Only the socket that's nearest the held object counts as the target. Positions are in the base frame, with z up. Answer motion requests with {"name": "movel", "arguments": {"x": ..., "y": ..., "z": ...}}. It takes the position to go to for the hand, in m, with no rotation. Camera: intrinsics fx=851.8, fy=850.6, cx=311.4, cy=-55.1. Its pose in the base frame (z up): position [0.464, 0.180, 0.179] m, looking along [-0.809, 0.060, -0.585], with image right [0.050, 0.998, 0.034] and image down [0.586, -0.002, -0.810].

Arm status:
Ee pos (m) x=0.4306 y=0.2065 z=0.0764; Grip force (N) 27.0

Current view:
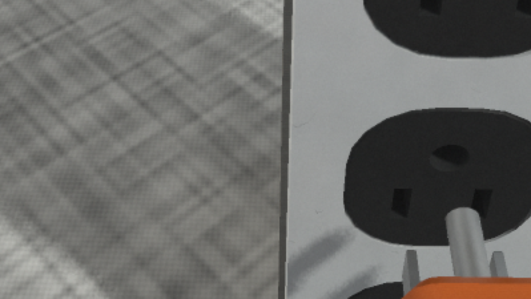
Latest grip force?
27.0 N
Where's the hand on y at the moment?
0.2065 m
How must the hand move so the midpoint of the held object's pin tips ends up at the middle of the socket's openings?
{"name": "movel", "arguments": {"x": 0.4199, "y": 0.2068, "z": 0.0758}}
